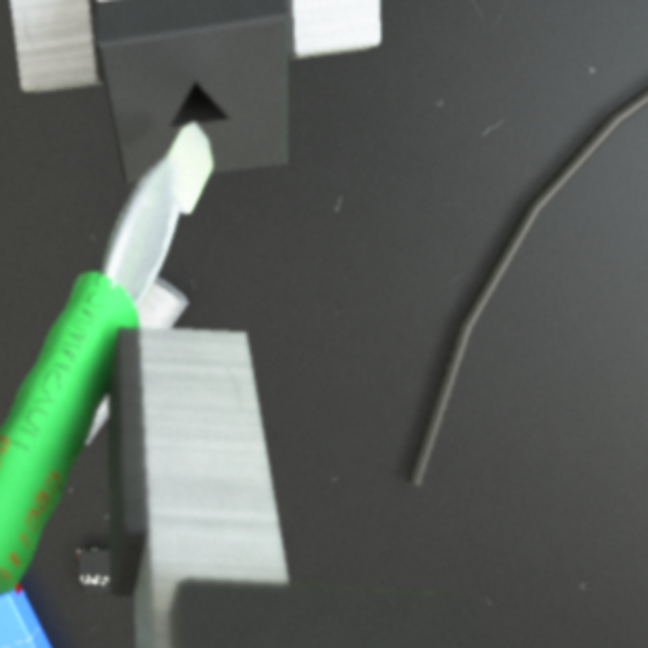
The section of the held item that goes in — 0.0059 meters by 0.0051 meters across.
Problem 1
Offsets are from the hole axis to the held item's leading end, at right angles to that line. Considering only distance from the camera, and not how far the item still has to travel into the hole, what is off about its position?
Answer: It is too close to the camera

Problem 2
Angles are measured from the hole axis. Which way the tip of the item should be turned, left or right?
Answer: It should be turned to the left.

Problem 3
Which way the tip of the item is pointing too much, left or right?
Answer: It points too much to the right.

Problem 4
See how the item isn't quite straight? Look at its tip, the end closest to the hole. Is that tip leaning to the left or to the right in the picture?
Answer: Right
